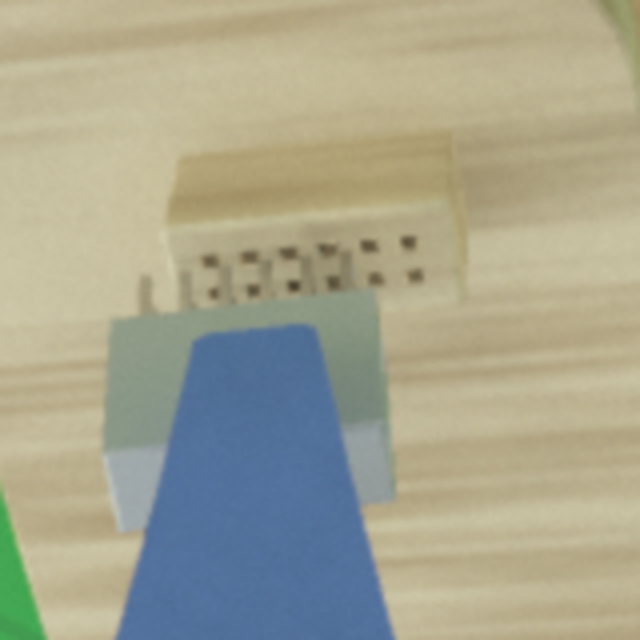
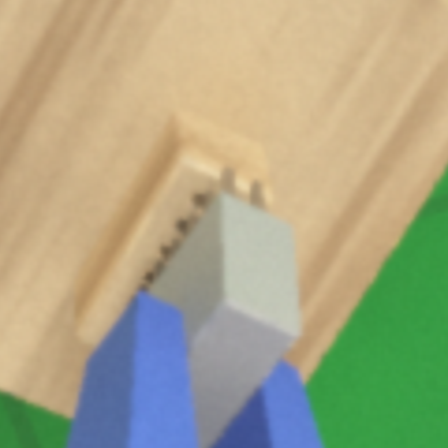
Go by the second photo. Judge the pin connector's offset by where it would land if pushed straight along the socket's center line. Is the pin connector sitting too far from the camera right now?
No

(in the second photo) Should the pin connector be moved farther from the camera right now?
Yes

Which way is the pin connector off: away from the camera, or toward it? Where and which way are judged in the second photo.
toward

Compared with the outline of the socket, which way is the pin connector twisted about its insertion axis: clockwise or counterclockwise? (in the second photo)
It's twisted clockwise.

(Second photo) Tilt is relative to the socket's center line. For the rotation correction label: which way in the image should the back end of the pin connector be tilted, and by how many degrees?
Right, 3°

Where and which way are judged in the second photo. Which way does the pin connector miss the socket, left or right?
right

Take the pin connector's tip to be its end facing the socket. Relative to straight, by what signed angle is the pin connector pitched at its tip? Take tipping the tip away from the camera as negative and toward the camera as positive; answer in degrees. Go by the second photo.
+5°

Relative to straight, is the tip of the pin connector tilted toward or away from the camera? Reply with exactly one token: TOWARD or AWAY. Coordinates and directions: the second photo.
TOWARD
